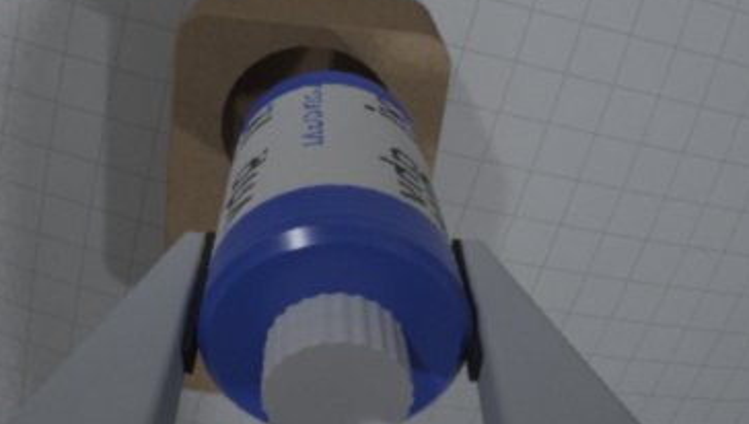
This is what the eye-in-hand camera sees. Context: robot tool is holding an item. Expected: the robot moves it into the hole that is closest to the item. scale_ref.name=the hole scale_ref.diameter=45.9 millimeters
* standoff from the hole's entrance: 14.2 mm
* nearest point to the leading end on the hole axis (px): (307, 153)
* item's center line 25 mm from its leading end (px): (329, 201)
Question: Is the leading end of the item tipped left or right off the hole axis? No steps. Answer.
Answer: left
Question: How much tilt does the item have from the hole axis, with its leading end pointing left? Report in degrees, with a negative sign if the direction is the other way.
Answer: 2
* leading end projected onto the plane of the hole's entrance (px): (328, 131)
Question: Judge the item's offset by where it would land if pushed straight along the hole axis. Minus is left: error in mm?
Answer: 4.8 mm
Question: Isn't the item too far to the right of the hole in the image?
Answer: Yes
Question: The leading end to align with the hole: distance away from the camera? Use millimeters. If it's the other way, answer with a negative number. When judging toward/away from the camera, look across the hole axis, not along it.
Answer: 0.4
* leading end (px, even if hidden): (328, 153)
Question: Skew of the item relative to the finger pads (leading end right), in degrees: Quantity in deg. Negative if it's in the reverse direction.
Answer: -2
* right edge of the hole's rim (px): (398, 135)
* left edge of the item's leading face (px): (246, 149)
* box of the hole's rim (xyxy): [221, 45, 398, 209]
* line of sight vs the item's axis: 24 degrees
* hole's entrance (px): (309, 131)
